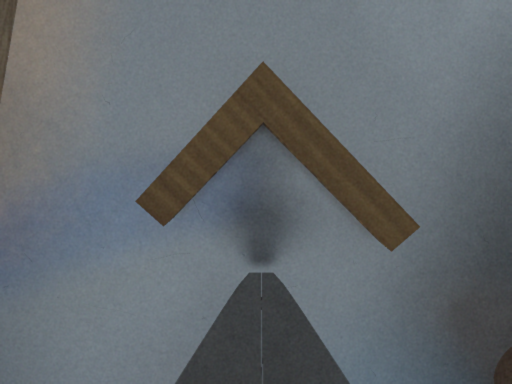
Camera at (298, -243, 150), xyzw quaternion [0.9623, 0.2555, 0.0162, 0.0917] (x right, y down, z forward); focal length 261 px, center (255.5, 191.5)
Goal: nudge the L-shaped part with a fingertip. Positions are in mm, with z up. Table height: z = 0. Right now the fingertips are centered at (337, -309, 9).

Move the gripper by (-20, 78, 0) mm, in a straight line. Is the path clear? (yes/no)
no

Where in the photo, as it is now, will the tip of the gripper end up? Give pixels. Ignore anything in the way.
(301, 140)
